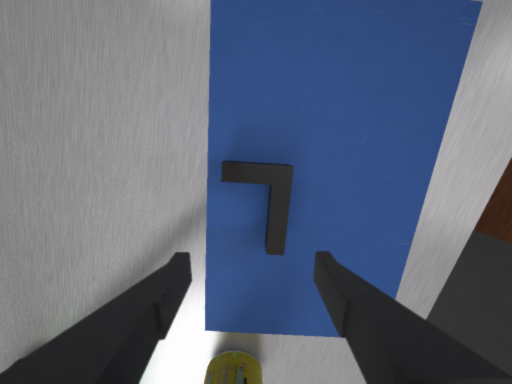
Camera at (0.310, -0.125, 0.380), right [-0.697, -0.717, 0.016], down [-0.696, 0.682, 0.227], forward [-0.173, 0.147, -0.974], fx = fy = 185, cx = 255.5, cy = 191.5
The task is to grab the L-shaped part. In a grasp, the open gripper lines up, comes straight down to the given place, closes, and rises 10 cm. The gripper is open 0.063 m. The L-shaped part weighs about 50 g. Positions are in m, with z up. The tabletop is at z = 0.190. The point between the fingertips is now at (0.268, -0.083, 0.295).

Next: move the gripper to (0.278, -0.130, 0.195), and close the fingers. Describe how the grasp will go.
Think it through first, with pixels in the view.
Open fingertips: (247, 169) and (310, 169)
Their height above the table: 0.005 m
Way in: a finger hits the L-shaped part at (239, 179).
Answer: A finger hits the L-shaped part on the way in.

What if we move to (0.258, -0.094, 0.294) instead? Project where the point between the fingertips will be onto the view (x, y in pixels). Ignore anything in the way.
(279, 263)

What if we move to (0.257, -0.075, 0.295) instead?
(256, 289)

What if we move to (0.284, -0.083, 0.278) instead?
(233, 231)

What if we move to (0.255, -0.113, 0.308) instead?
(322, 259)
